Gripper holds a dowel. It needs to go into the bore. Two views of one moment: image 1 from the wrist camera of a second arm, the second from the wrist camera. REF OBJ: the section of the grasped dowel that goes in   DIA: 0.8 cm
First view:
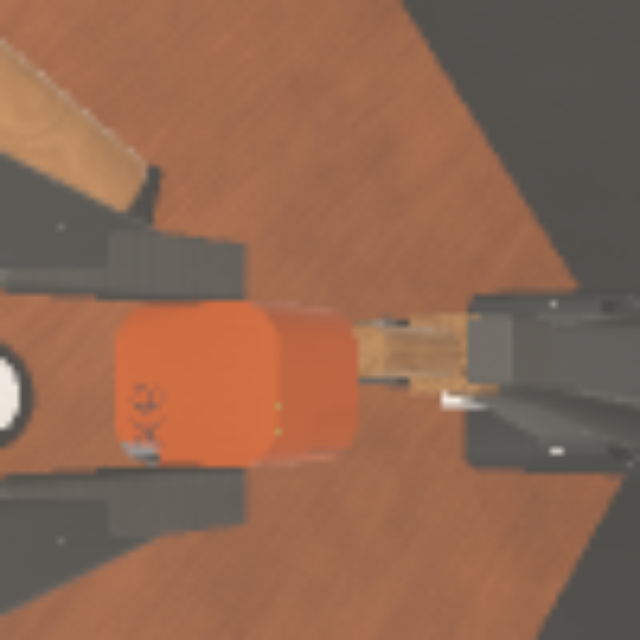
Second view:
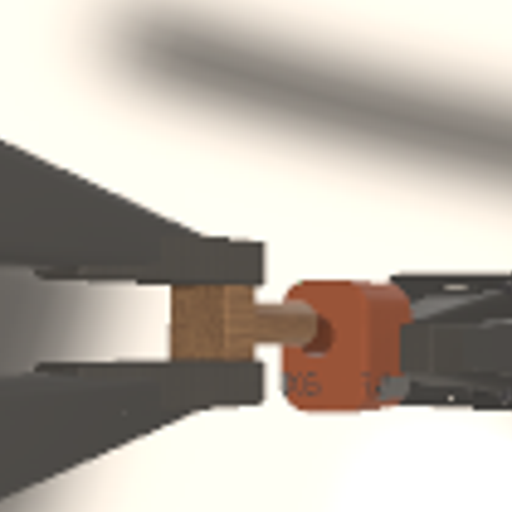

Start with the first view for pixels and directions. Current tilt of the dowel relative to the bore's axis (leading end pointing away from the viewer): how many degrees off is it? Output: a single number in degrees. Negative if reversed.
0
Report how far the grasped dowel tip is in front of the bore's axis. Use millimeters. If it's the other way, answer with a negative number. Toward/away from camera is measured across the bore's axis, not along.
+2.4
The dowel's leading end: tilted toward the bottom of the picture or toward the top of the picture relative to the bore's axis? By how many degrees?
0°
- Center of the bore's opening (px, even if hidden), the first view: [291, 392]
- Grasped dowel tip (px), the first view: [365, 351]
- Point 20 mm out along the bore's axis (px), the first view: [368, 392]
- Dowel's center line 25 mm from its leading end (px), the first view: [448, 354]
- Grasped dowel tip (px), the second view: [300, 323]
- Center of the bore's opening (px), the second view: [315, 335]
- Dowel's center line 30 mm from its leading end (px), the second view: [201, 322]
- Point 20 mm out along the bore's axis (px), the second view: [258, 336]
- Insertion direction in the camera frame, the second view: [0.58, -0.01, 0.81]
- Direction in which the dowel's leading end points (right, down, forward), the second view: [0.58, -0.01, 0.81]
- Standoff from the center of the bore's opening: 15.1 mm
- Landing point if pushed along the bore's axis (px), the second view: [341, 324]
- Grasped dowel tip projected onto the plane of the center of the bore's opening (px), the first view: [306, 349]
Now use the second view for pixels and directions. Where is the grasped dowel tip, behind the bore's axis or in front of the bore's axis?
In front
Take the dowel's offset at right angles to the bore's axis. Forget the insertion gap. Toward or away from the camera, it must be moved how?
Away from the camera
